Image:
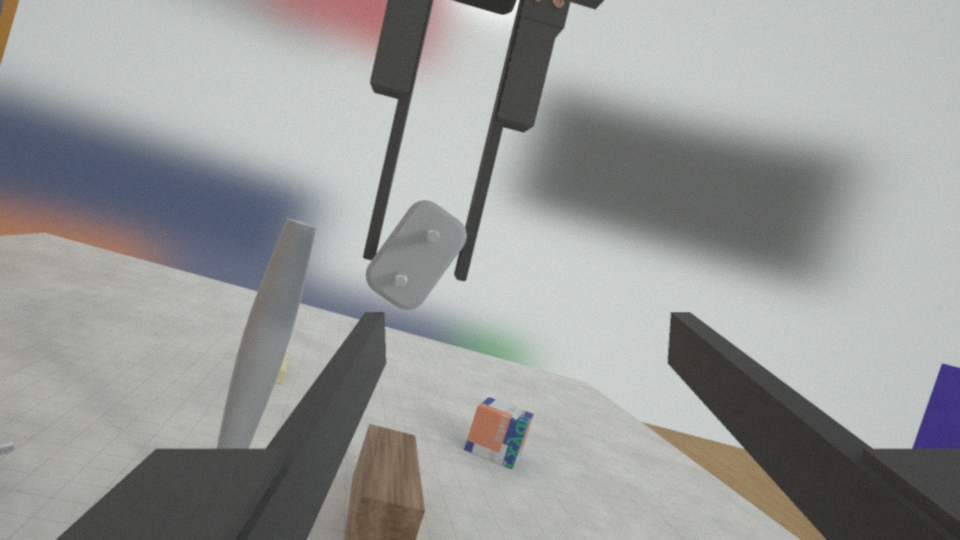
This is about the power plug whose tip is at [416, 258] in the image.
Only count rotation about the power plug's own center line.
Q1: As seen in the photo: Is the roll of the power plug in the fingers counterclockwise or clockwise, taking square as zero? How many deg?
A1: Clockwise, 22°
